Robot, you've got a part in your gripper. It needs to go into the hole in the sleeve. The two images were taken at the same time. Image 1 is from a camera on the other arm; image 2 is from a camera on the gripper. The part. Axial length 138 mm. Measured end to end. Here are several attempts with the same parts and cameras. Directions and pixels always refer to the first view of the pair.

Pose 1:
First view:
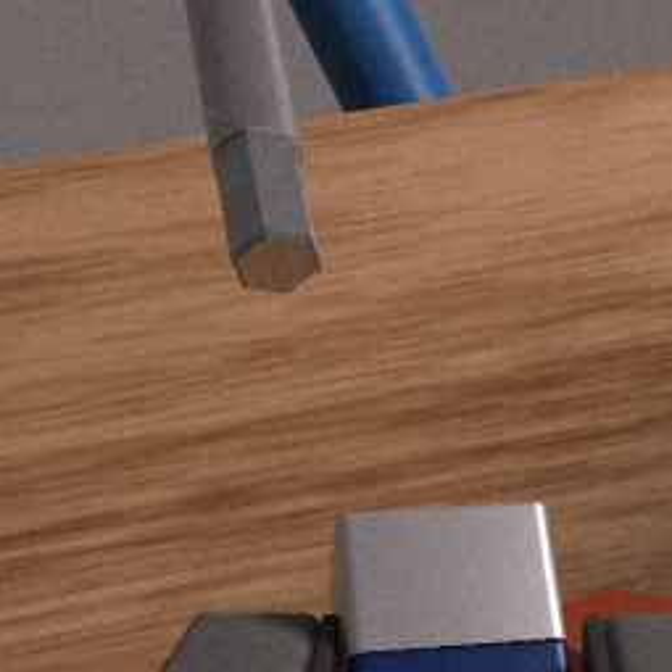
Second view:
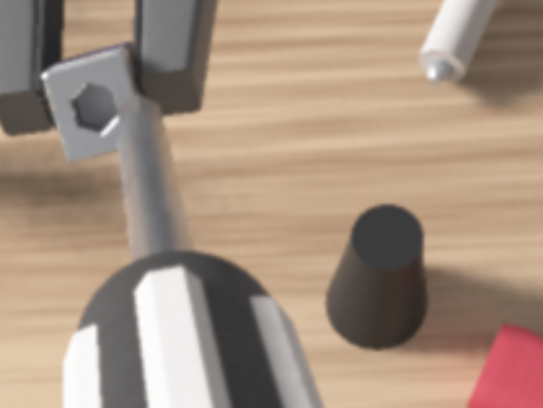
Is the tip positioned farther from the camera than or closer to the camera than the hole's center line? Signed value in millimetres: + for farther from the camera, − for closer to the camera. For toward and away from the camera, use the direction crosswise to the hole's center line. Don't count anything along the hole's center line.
0

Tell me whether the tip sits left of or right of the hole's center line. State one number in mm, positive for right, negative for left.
-8

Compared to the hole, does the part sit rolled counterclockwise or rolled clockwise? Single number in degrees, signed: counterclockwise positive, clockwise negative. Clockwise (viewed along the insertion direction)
-12.8

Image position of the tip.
[277, 266]

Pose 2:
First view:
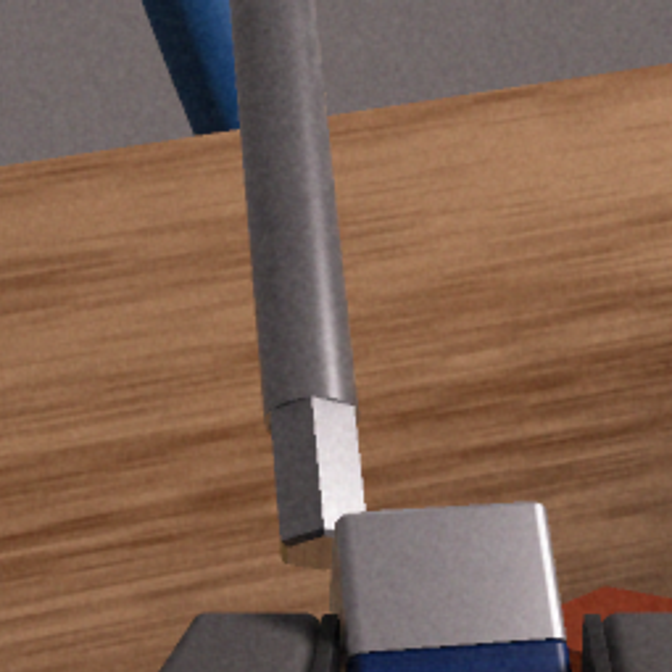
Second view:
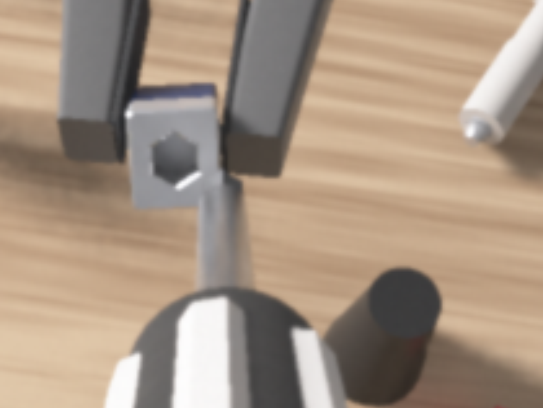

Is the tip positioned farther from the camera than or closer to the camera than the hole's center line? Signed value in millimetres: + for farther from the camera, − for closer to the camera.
+4

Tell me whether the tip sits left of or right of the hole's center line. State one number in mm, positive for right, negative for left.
-7

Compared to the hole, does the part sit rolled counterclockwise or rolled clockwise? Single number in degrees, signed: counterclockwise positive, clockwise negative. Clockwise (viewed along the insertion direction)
-1.1

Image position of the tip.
[324, 553]

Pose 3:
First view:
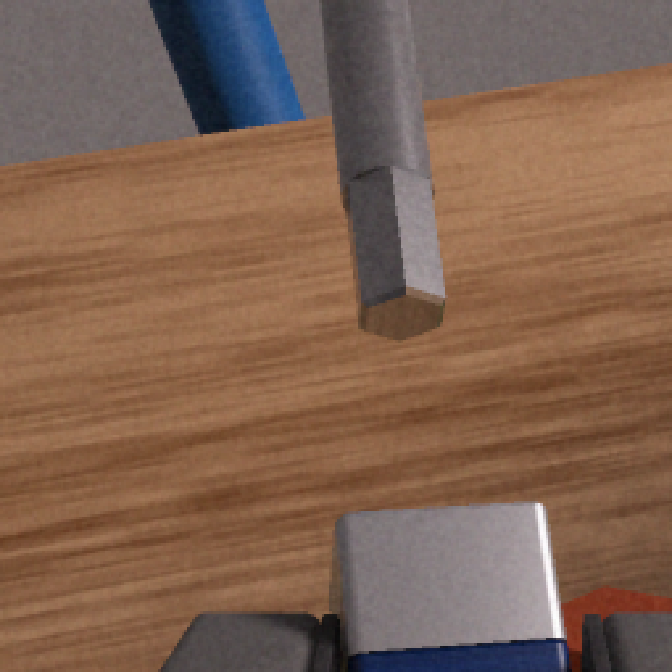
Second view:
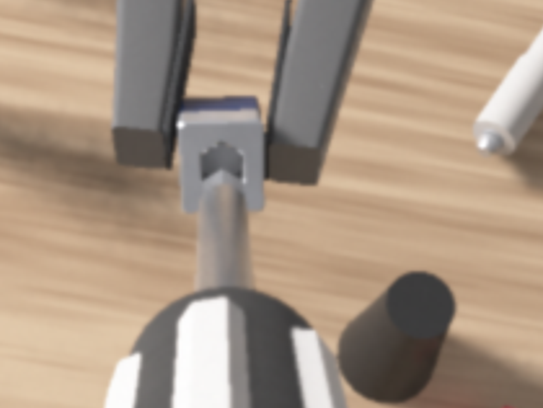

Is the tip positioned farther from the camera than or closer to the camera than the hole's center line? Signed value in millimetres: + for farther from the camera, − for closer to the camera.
0

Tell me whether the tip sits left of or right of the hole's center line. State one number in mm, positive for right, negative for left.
0

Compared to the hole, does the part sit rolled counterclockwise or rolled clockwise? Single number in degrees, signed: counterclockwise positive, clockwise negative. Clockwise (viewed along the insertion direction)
0.0

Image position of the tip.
[402, 318]
